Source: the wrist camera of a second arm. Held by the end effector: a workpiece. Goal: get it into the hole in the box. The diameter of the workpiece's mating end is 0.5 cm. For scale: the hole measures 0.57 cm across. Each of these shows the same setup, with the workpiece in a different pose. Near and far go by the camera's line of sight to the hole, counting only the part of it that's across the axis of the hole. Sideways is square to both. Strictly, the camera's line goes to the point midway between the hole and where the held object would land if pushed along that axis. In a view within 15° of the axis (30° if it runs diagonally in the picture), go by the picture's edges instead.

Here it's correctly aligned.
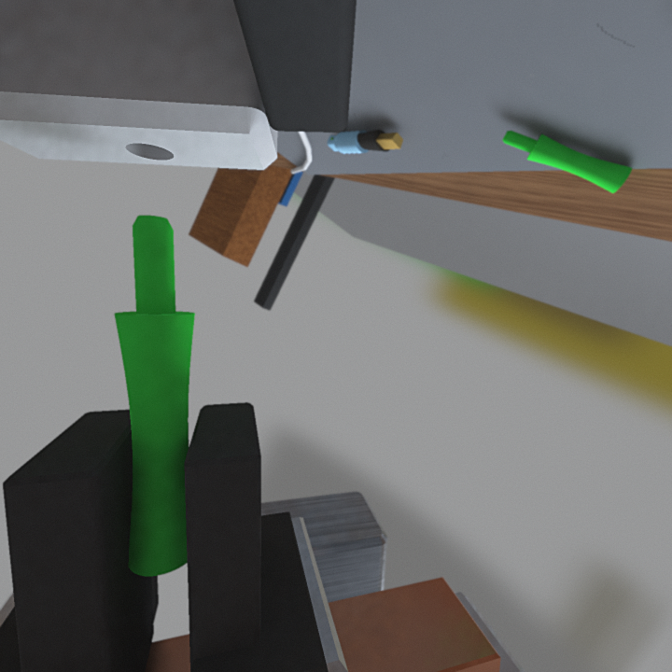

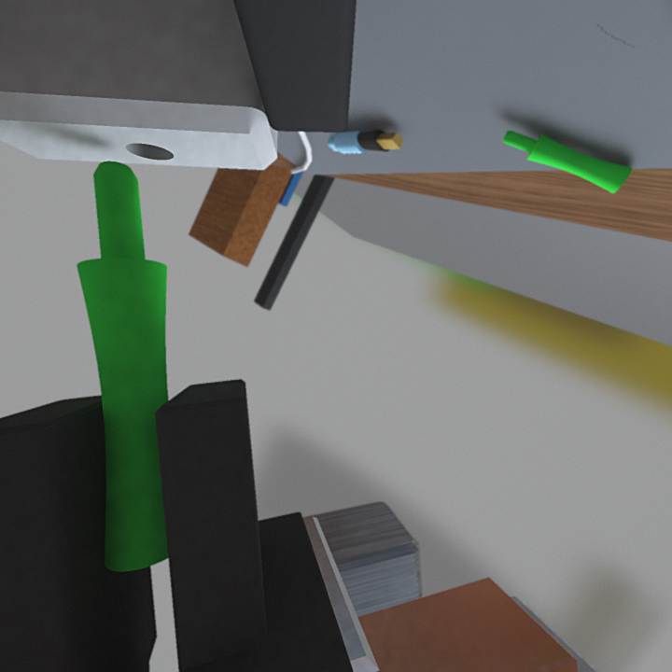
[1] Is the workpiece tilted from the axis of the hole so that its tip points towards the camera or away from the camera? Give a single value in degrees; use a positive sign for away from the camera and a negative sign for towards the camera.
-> +10
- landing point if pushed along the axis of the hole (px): (114, 147)
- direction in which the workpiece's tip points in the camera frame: [-0.09, -1.00, 0.00]

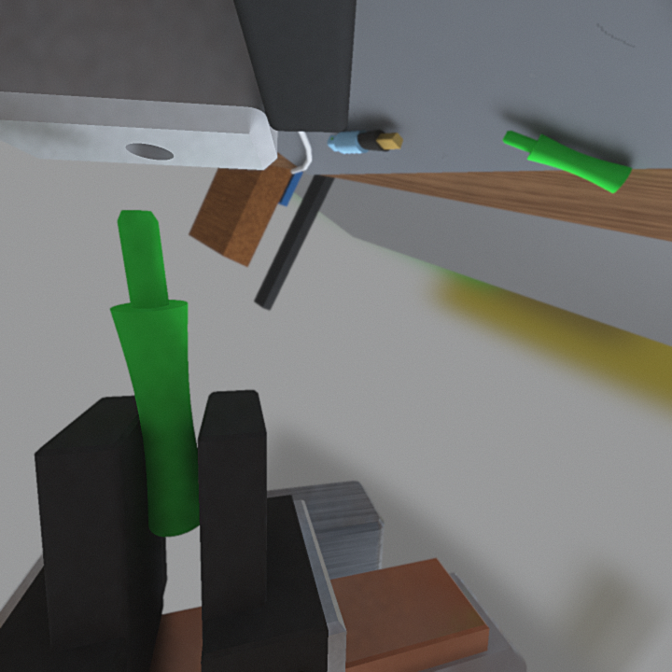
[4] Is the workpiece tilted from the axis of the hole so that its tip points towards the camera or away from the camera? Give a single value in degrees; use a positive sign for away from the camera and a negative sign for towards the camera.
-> -6
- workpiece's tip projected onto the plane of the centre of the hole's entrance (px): (134, 151)
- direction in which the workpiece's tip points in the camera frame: [0.00, -0.96, -0.27]

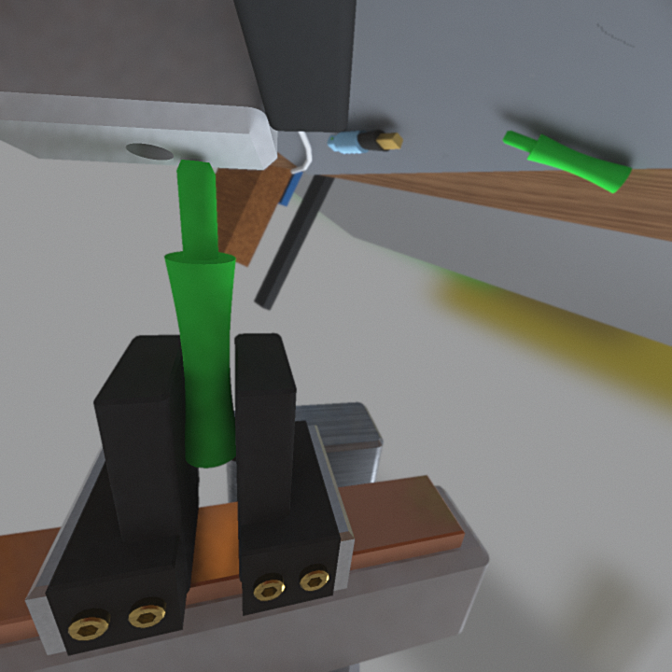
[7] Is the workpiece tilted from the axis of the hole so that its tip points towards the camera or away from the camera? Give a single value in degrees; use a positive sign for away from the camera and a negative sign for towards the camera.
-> -16
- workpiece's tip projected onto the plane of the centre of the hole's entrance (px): (195, 156)
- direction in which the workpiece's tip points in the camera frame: [0.09, -0.92, -0.39]

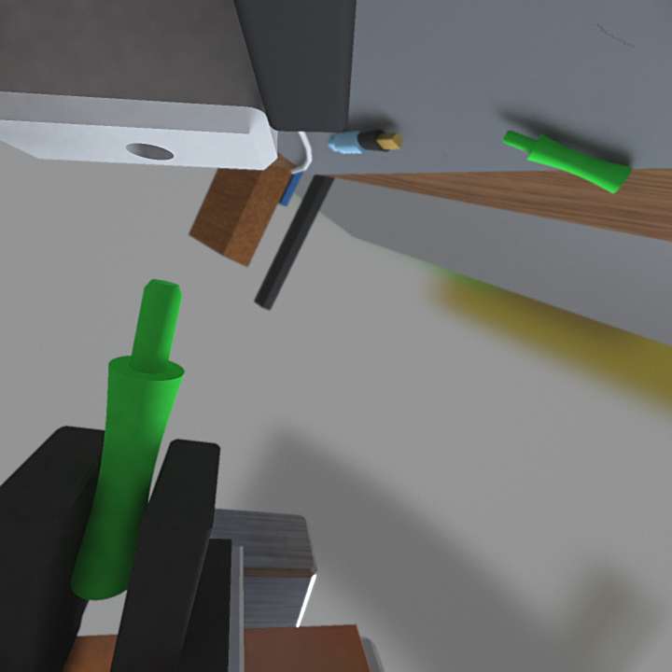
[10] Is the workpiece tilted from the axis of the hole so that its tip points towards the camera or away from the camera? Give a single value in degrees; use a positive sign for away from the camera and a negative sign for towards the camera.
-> -9
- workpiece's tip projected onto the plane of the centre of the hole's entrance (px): (161, 155)
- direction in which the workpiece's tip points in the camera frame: [0.28, -0.95, -0.17]

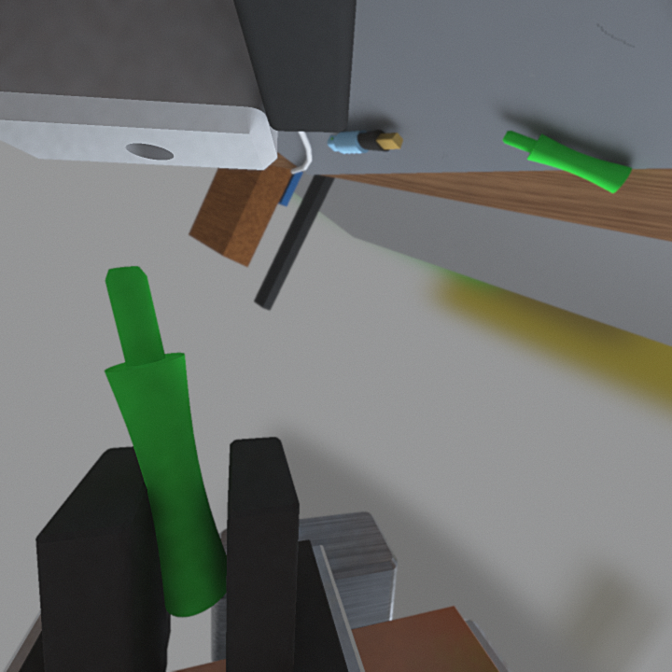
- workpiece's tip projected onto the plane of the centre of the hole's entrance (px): (118, 146)
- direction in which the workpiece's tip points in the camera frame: [-0.14, -0.98, -0.16]

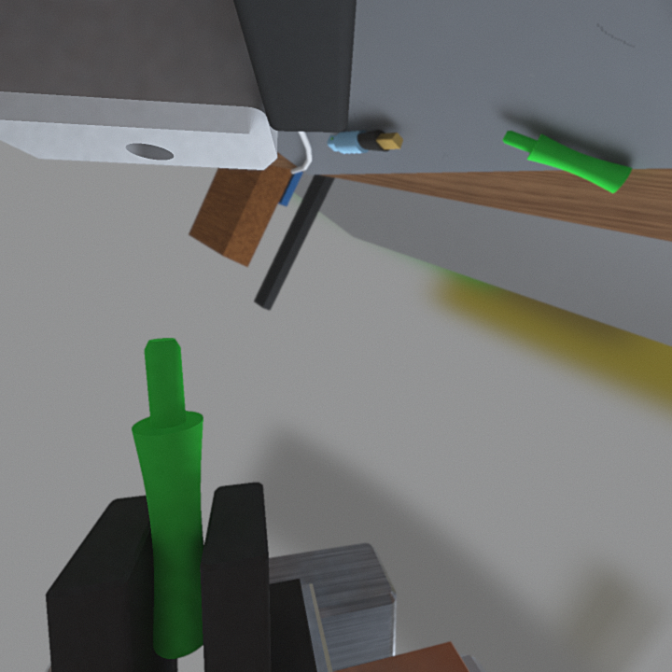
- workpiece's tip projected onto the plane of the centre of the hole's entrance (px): (155, 159)
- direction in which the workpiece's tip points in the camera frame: [-0.01, -0.99, -0.14]

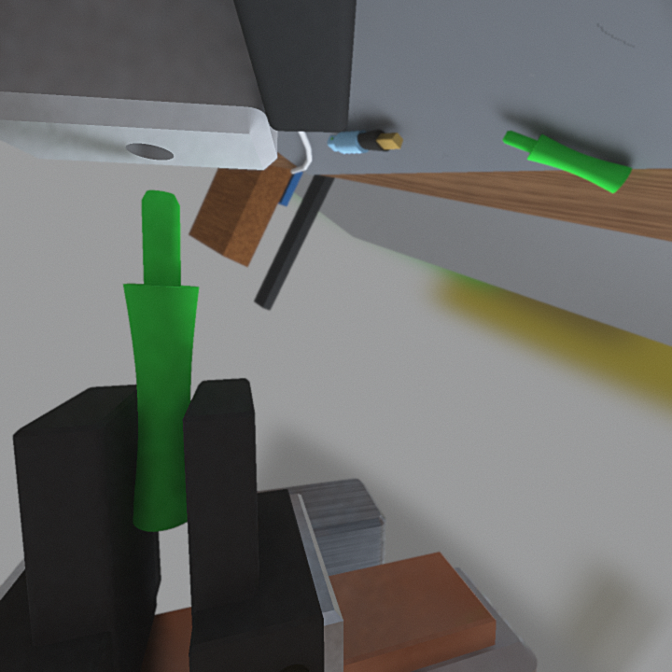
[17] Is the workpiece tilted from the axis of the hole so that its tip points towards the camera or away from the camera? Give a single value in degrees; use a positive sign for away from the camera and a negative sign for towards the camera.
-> -2
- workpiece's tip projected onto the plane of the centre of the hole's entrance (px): (159, 159)
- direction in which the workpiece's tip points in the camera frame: [0.06, -0.99, -0.15]
